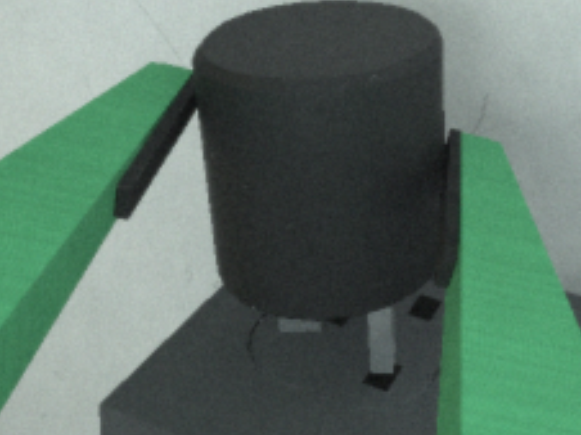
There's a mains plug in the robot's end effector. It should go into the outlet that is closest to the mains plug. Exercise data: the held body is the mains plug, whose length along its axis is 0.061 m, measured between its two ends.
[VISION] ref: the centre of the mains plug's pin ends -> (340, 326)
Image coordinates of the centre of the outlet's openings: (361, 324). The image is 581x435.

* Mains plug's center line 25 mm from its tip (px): (332, 215)
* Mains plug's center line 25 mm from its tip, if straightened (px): (350, 219)
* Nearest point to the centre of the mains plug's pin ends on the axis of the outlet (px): (362, 317)
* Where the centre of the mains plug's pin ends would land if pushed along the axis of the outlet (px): (339, 333)
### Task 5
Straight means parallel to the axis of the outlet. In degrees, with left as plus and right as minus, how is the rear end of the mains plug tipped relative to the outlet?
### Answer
+7.8°
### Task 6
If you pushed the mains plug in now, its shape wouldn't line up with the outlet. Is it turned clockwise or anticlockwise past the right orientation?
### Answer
It's turned anticlockwise past it.
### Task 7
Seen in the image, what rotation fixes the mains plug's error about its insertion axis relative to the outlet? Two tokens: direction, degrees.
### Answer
clockwise 18.7
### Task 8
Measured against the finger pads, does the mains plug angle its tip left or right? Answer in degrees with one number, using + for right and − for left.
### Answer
15.0
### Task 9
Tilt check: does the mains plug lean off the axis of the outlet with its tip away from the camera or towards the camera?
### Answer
Towards
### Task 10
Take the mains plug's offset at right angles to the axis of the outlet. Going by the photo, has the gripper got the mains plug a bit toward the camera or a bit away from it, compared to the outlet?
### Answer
A bit toward the camera, 3 mm.
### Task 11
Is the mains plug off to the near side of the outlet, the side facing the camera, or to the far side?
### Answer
near
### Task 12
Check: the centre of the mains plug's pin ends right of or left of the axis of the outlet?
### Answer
Left
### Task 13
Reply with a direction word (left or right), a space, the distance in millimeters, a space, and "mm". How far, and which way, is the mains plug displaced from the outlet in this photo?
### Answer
left 4 mm
